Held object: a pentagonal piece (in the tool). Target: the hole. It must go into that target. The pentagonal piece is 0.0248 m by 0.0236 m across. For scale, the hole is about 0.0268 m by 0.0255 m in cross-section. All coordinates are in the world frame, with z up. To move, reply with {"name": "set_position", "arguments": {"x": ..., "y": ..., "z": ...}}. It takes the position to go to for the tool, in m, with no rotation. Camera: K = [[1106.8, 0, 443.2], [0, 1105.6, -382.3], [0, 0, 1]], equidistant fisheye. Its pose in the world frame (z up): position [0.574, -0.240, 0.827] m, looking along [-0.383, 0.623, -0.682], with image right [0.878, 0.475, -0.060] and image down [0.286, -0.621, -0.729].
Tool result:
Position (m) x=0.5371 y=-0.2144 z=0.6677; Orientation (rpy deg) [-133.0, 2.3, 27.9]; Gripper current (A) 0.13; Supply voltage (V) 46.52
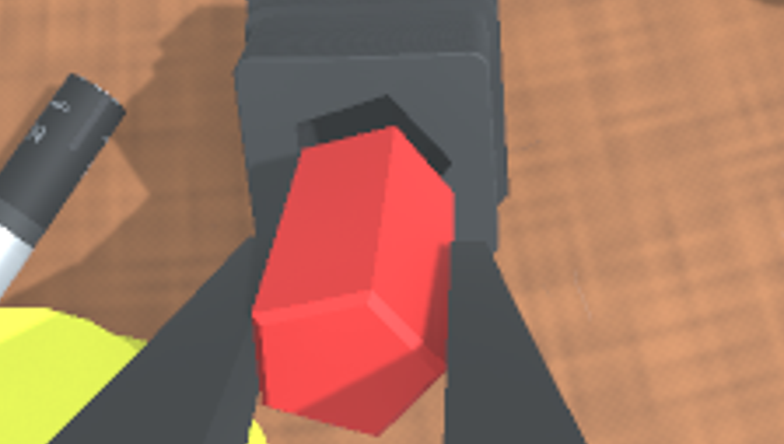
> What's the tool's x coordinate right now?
0.5371 m
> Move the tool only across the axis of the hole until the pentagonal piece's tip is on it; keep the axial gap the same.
{"name": "set_position", "arguments": {"x": 0.5361, "y": -0.2153, "z": 0.6675}}
